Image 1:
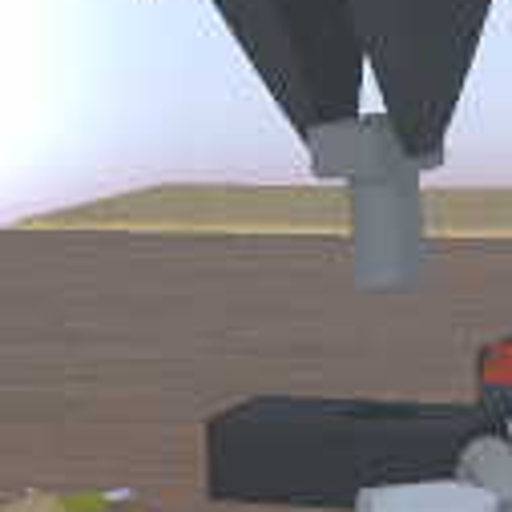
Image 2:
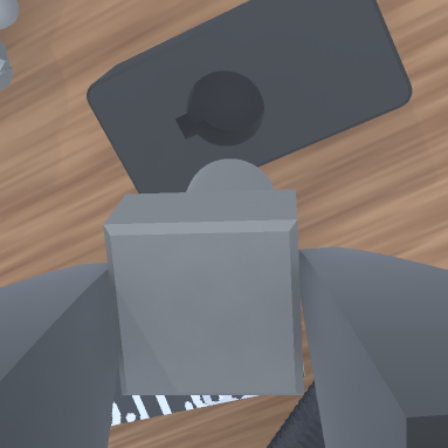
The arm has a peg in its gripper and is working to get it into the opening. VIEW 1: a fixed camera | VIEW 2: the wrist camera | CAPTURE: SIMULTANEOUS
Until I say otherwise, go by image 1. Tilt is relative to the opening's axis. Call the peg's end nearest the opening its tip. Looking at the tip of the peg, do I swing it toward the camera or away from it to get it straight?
Toward
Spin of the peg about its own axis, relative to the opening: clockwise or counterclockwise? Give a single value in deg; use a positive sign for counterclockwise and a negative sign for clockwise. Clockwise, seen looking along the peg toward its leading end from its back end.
-22
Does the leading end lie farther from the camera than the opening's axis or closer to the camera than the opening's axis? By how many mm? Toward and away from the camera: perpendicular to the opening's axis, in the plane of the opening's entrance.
Farther, 8.8 mm
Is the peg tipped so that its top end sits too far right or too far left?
left
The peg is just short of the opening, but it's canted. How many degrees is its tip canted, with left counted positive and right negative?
-4°
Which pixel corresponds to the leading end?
(390, 285)
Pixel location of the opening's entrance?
(379, 412)
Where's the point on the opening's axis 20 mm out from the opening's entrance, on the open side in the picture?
(377, 329)
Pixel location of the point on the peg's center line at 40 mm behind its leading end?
(374, 121)
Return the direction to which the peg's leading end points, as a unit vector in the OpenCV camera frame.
[0.09, 0.98, 0.16]
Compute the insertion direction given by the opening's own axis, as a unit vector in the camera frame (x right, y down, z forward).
[0.02, 0.99, 0.11]
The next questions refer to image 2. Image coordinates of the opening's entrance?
(225, 109)
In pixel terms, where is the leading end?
(231, 200)
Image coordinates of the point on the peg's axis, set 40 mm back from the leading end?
(204, 314)
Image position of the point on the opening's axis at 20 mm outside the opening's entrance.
(214, 138)
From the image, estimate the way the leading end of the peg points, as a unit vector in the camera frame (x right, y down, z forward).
[0.08, -0.22, 0.97]
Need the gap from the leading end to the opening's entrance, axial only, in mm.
29.3 mm
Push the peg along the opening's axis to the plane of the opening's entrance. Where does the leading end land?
(243, 145)
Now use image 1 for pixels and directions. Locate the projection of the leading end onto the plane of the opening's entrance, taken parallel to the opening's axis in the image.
(393, 405)
